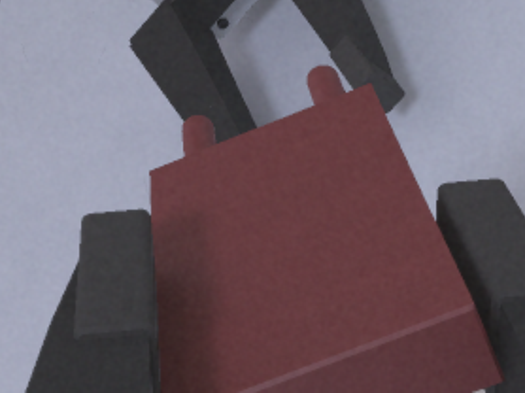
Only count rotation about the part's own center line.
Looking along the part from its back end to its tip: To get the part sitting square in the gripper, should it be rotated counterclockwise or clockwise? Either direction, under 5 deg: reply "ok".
Clockwise
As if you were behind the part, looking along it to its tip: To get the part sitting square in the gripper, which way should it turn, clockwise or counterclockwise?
Clockwise
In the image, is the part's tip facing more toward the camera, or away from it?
Away
